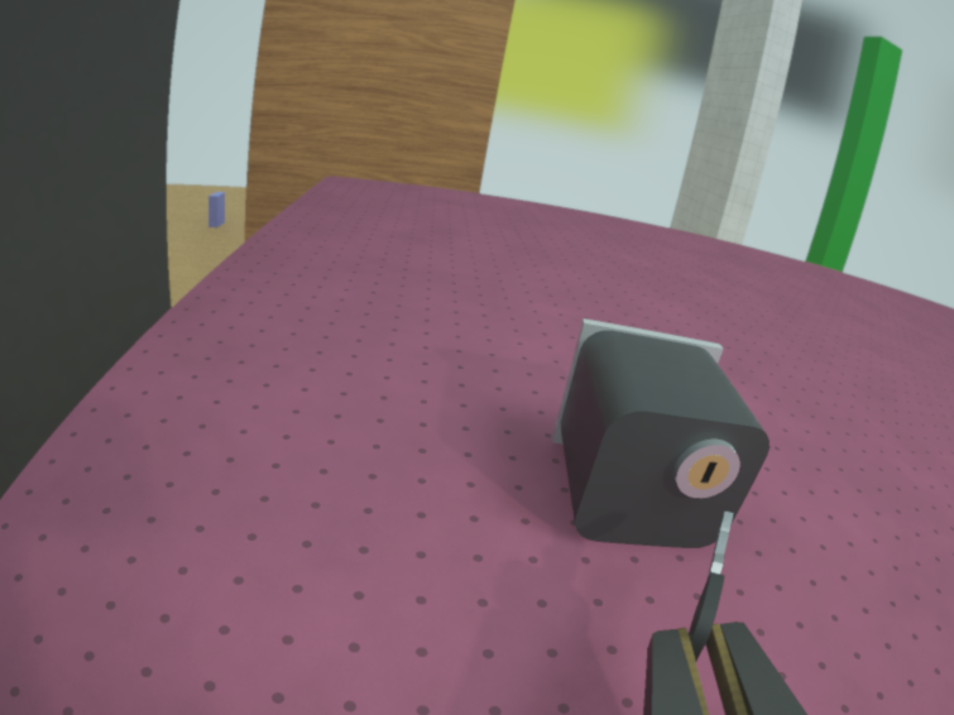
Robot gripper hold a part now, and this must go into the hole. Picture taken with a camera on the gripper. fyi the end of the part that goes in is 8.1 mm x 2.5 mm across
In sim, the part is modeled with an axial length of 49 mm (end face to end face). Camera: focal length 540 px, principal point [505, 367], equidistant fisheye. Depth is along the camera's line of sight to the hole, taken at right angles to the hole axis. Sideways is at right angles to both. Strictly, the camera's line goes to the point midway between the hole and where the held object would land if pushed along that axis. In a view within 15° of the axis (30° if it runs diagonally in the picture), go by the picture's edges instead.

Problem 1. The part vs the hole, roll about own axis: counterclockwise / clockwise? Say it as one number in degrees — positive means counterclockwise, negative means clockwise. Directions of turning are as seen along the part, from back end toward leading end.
+10.1
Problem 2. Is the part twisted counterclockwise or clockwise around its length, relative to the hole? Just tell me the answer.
counterclockwise
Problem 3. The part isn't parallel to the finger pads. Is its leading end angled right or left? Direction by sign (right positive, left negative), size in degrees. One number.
+26.2
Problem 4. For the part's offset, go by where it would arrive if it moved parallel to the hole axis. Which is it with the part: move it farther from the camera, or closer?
Move it closer to the camera, 0.9 mm.
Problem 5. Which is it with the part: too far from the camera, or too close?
Too far from the camera, 0.9 mm.
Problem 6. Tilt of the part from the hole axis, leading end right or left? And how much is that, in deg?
right, 23.7°
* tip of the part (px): [727, 514]
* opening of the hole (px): [708, 472]
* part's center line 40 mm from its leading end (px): [701, 622]
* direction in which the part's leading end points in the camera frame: [0.44, -0.46, 0.77]
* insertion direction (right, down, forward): [0.00, -0.46, 0.89]
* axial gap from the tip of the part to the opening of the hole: 1.92 cm
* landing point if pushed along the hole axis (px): [708, 474]
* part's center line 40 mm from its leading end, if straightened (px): [773, 622]
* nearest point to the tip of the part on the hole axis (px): [727, 512]
